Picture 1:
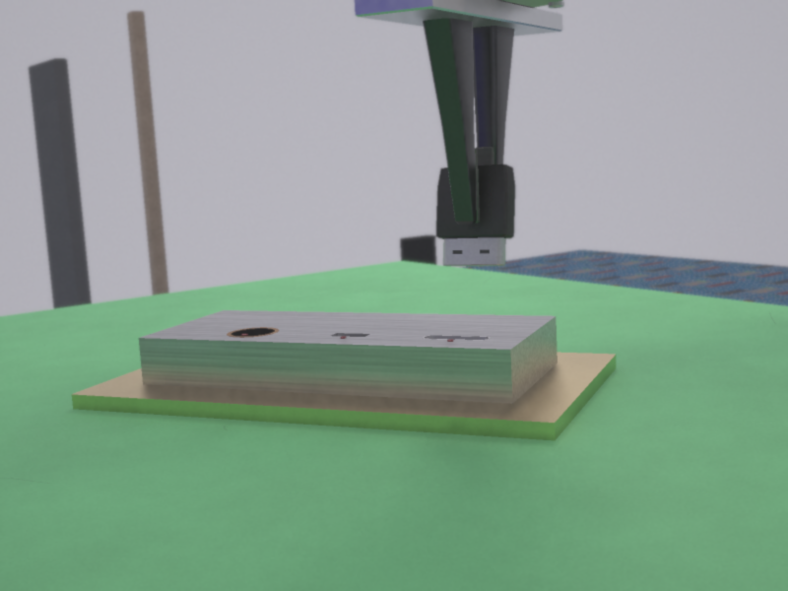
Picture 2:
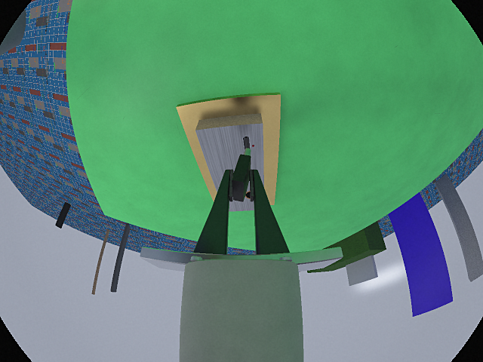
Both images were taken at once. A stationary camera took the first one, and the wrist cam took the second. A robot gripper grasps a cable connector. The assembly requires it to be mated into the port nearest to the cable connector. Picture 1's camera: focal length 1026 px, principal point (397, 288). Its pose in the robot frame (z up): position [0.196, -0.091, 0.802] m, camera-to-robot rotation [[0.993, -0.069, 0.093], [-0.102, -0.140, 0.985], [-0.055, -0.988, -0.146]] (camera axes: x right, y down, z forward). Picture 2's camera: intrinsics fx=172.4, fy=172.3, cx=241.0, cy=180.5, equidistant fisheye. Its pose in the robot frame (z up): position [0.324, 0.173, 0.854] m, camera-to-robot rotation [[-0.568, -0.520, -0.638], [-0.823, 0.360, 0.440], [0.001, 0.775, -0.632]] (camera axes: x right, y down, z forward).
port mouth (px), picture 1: (456, 337)
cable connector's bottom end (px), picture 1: (473, 265)
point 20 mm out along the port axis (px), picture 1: (453, 275)
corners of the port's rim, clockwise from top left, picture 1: (422, 338), (427, 335), (490, 337), (485, 340)
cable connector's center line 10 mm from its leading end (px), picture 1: (474, 233)
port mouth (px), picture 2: (246, 146)
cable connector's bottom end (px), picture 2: (247, 158)
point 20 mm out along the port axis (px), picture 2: (247, 162)
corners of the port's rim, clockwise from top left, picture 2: (242, 136), (248, 136), (250, 154), (245, 155)
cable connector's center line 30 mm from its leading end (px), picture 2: (238, 191)
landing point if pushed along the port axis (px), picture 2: (247, 139)
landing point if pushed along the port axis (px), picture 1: (476, 338)
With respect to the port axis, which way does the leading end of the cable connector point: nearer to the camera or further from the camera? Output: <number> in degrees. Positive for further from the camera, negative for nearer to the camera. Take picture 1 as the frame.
-12.2
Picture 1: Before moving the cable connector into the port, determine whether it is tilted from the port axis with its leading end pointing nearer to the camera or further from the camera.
nearer
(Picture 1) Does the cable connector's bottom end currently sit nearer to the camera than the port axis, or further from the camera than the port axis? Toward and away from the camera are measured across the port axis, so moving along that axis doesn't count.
nearer
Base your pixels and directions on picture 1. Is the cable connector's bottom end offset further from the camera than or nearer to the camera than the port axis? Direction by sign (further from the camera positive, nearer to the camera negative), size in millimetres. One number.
-3.0
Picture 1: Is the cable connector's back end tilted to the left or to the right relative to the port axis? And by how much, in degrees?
right, 4.4°
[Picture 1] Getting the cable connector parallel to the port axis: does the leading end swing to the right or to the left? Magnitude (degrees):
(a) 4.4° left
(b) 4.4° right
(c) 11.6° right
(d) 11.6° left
b
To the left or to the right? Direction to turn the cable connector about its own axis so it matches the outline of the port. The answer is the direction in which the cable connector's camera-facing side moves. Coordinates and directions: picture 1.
right
